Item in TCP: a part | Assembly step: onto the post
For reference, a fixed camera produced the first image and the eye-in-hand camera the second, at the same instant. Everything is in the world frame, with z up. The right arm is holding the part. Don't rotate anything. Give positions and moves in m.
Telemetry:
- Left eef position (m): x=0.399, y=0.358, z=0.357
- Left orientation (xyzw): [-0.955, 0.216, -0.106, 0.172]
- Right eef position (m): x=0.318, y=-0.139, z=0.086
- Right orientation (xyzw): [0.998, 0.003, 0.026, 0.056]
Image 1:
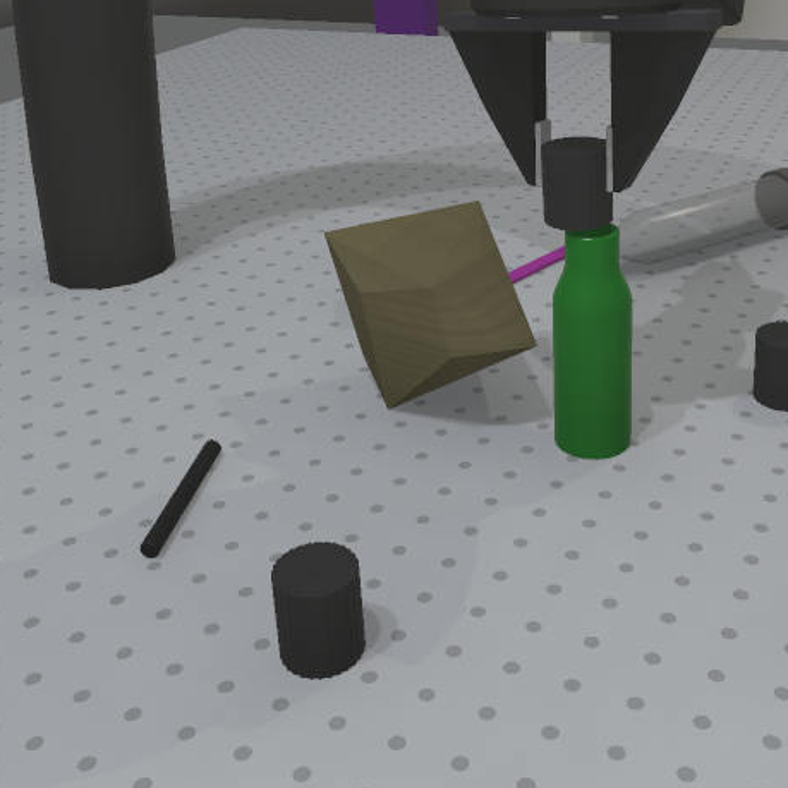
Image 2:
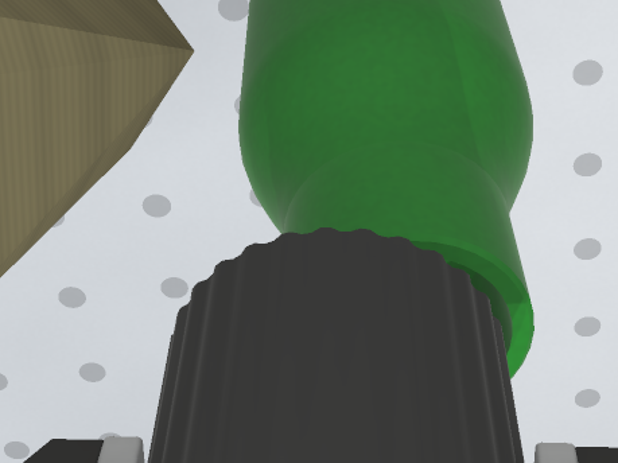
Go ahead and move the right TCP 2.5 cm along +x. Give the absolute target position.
x=0.343, y=-0.139, z=0.086
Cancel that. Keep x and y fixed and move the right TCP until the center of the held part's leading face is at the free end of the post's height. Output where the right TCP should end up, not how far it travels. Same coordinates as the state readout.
x=0.318, y=-0.139, z=0.083
